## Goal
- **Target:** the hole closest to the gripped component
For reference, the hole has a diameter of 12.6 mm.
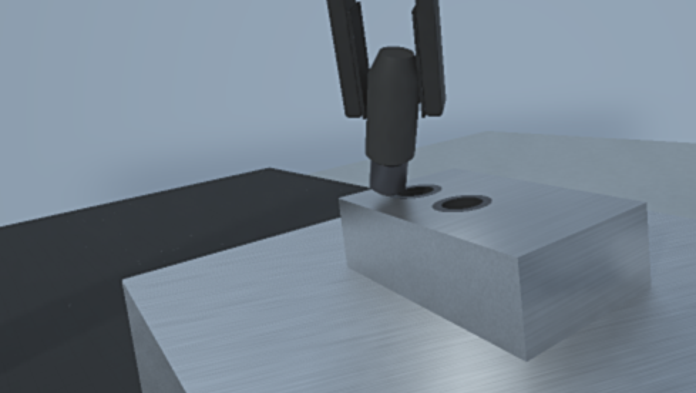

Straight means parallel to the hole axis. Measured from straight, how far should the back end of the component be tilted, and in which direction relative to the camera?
21°, away from the camera
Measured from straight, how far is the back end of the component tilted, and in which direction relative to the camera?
21°, toward the camera
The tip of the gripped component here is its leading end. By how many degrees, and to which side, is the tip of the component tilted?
9° to the left
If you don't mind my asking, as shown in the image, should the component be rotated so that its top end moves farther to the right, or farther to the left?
Its top end should move 9° farther to the left.
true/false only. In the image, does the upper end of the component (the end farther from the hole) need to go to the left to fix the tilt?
true
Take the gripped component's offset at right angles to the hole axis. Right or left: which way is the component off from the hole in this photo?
It's off to the left.
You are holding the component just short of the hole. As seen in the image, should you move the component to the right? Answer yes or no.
Yes
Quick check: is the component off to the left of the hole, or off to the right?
It's off to the left.
